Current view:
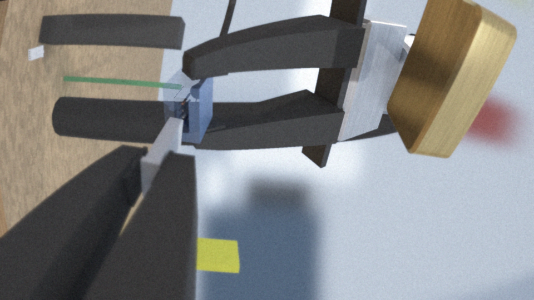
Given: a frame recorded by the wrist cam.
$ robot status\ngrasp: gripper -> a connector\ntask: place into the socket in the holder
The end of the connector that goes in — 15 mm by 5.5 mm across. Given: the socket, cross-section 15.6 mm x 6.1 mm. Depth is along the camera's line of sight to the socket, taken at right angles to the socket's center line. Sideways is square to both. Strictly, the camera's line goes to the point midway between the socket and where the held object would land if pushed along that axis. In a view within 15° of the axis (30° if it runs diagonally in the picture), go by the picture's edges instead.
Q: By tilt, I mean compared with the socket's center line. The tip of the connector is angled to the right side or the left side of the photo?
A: It is angled to the left side.
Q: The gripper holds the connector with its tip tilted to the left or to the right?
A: The tip is tilted to the left.
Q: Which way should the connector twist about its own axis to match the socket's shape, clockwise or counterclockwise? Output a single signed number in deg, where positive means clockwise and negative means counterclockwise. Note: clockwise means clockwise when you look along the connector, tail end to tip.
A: -8
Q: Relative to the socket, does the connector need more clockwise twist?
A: No.
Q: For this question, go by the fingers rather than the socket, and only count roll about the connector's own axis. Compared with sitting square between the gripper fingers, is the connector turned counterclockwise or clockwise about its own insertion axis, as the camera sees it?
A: Clockwise
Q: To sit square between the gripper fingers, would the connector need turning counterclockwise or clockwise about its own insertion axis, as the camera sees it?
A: Counterclockwise
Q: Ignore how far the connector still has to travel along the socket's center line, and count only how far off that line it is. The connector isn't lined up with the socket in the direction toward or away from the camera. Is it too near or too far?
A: Too far
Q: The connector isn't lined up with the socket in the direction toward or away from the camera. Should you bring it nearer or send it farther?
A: Nearer
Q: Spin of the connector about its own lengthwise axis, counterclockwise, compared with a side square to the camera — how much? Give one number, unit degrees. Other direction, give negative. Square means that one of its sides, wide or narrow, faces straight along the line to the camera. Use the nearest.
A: 20
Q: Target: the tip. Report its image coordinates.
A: (175, 134)
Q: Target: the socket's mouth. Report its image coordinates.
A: (181, 115)
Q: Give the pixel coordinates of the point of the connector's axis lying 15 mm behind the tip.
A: (163, 156)
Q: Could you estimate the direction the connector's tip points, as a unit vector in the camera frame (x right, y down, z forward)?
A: [0.03, -0.58, 0.82]
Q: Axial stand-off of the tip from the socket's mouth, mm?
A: 4.2 mm
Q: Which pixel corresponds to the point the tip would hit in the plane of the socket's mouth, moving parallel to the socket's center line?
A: (178, 128)
